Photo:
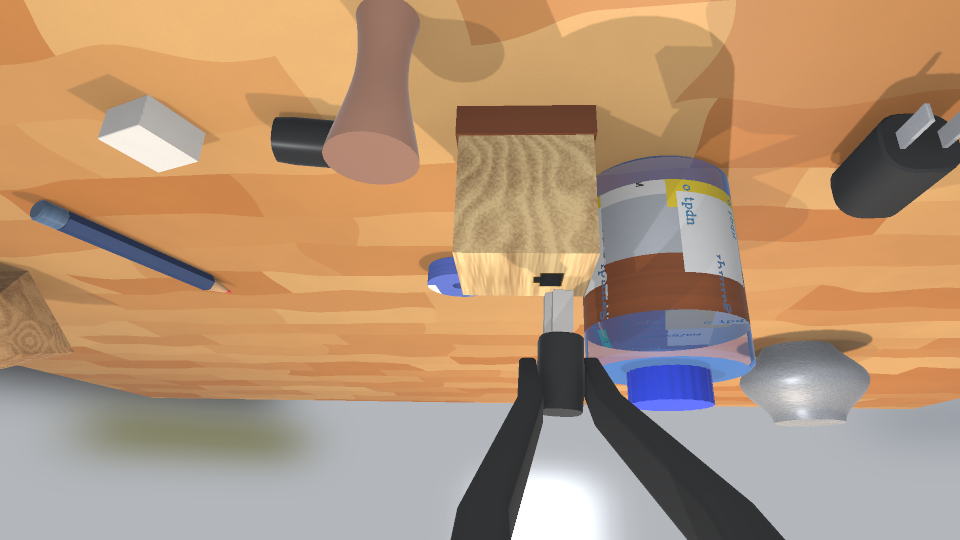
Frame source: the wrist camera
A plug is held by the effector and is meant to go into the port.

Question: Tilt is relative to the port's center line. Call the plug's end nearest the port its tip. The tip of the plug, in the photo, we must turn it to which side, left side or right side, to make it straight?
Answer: left

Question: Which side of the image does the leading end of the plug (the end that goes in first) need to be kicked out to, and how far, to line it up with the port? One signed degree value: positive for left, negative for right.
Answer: 2°

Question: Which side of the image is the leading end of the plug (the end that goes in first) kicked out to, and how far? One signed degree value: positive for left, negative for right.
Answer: -2°

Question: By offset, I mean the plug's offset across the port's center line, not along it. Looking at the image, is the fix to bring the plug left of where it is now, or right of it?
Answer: The fix is to bring it left.
